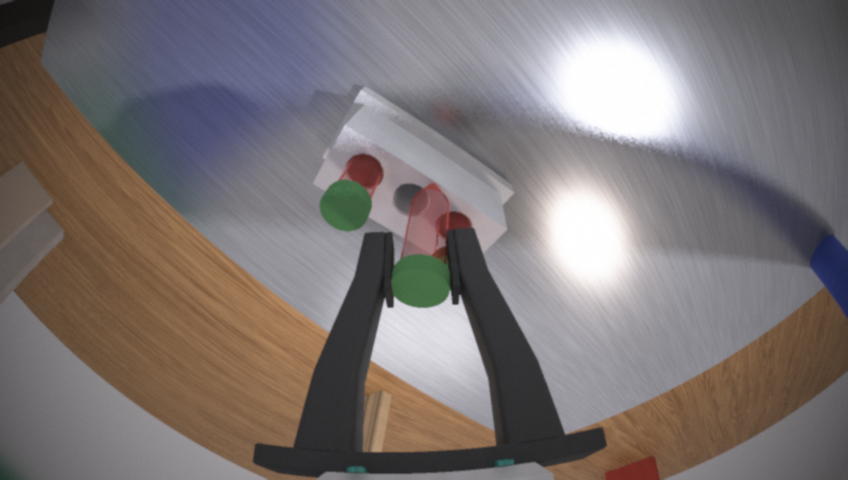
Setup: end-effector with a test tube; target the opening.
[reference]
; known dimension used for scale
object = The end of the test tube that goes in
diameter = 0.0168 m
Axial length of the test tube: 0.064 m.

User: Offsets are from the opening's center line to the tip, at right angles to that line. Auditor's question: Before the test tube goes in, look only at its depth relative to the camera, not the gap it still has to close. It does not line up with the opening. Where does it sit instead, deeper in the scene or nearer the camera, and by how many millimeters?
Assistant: Nearer the camera, 9.9 mm
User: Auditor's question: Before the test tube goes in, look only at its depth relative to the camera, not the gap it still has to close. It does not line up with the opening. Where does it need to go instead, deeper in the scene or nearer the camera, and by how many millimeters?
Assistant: Deeper in the scene, 9.9 mm
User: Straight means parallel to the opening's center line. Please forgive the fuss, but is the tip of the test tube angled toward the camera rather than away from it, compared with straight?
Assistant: Yes
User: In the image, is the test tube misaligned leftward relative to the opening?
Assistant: No
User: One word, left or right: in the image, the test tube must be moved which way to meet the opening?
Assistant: left
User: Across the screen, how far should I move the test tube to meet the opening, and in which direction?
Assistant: 9.3 mm to the left
